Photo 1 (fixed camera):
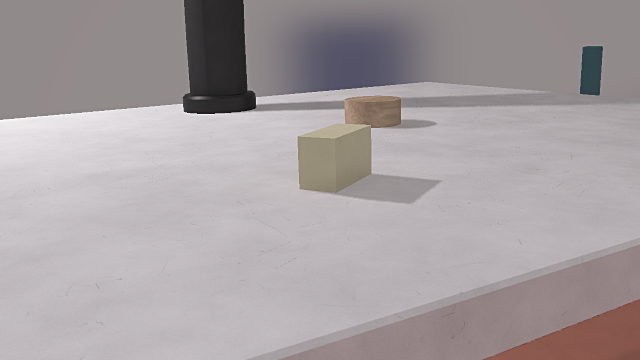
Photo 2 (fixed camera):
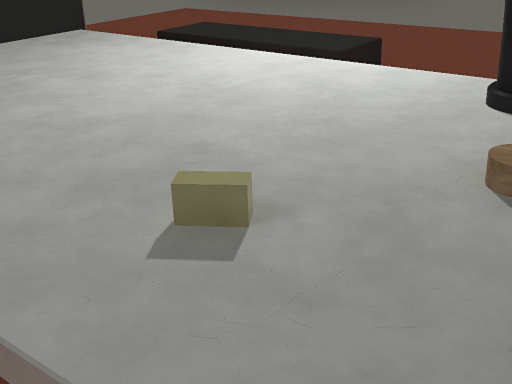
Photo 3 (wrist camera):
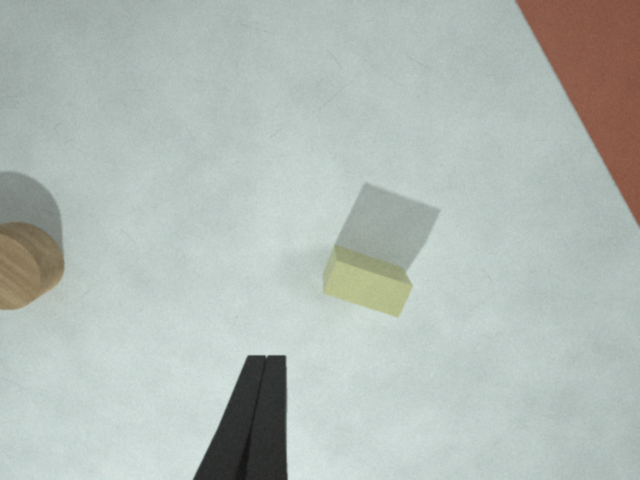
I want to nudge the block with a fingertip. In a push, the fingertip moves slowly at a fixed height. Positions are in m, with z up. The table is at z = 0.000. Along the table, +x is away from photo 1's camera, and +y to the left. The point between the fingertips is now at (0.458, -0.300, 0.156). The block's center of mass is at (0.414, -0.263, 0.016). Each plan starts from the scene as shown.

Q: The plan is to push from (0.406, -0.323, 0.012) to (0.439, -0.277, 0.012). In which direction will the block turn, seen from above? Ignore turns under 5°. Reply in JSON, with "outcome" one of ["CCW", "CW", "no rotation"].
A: {"outcome": "CCW"}

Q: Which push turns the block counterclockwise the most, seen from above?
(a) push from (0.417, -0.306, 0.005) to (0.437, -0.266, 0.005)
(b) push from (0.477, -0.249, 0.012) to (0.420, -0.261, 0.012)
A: (a)

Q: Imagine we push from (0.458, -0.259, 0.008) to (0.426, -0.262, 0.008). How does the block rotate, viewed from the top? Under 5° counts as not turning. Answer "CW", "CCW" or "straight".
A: CW

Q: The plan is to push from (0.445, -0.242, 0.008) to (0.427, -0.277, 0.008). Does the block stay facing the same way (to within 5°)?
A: No.

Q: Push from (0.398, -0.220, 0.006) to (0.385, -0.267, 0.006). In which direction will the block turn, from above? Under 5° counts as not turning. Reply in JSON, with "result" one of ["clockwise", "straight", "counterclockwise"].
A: {"result": "counterclockwise"}

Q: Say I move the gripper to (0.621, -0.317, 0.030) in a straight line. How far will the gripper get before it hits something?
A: All the way

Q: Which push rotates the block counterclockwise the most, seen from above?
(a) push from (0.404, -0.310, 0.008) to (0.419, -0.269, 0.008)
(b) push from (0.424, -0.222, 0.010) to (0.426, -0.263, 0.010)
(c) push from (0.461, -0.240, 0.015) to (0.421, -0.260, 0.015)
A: (a)
